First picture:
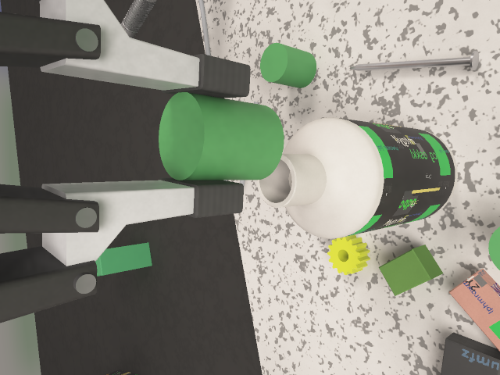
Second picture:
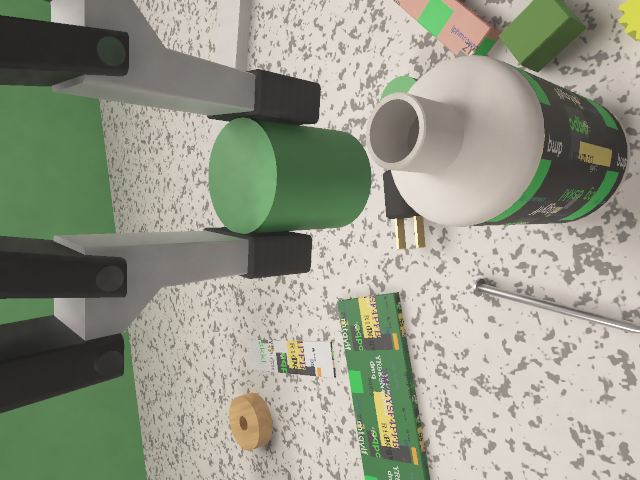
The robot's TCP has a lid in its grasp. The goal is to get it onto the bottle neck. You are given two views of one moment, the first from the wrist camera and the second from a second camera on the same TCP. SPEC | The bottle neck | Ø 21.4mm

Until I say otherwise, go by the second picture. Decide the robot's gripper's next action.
Swing the lid's tail end 2° away from the camera, pivoting on its leading end. Shift the lid 14.9 mm up in the image and 4.5 mm toward the camera. Then push it straight on.
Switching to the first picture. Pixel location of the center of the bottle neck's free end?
(275, 180)
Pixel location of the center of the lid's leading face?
(257, 142)
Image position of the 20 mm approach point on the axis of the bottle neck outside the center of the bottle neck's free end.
(236, 182)
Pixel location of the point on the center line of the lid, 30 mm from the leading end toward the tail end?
(183, 136)
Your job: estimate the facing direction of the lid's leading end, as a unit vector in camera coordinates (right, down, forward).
[0.75, -0.02, 0.66]
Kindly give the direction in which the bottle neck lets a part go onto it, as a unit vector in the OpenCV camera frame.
[0.73, -0.05, 0.68]
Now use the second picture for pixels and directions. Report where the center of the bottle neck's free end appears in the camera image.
(393, 131)
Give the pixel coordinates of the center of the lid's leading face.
(334, 179)
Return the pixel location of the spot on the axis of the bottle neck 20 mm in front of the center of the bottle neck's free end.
(343, 122)
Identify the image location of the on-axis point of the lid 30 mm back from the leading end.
(243, 176)
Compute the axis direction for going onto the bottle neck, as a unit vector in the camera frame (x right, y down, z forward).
[0.73, -0.04, 0.68]
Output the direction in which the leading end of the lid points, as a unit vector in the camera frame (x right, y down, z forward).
[0.71, -0.07, 0.70]
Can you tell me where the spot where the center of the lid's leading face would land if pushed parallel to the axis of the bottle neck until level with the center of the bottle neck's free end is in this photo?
(374, 182)
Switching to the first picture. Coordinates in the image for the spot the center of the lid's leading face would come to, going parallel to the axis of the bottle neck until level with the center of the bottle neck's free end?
(288, 144)
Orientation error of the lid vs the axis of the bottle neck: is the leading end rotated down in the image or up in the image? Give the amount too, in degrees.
Down, 1°
